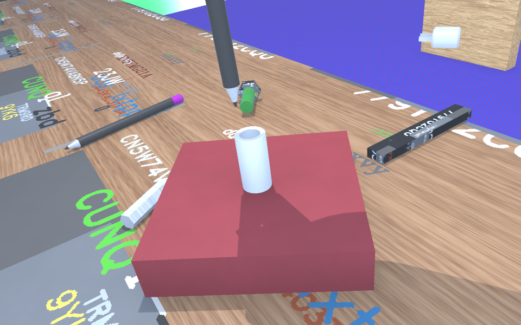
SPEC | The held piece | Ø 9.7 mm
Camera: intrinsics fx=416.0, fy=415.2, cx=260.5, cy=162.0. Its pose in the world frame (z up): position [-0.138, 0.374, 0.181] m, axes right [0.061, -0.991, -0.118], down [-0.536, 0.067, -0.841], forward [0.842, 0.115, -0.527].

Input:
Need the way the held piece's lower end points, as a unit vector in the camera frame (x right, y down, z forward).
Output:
[0.14, 0.82, 0.55]
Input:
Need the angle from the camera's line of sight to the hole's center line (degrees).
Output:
62 deg
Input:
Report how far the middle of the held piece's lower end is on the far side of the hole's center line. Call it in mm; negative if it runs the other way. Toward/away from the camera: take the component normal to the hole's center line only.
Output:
7.5
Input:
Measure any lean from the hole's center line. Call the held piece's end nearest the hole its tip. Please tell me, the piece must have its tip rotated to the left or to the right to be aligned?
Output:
To the left.
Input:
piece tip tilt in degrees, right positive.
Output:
2
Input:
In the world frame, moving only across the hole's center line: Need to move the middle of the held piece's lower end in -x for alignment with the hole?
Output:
yes
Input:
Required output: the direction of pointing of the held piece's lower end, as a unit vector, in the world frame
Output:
[0.03, -0.02, -1.00]
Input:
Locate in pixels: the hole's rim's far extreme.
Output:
(248, 128)
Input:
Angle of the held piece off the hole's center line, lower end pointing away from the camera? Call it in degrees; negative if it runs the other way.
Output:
2
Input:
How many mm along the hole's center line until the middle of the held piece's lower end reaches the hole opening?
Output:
15.1 mm
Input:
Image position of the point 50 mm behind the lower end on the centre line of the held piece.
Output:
(218, 20)
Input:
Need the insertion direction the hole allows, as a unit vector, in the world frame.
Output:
[0.00, 0.00, -1.00]
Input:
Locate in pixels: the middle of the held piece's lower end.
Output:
(235, 106)
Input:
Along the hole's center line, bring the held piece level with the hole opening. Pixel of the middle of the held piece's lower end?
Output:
(239, 129)
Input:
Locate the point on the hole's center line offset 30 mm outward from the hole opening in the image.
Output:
(242, 86)
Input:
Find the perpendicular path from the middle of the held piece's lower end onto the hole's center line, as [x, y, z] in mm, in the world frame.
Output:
[-6.5, -6.8, 0.0]
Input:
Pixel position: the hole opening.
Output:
(249, 133)
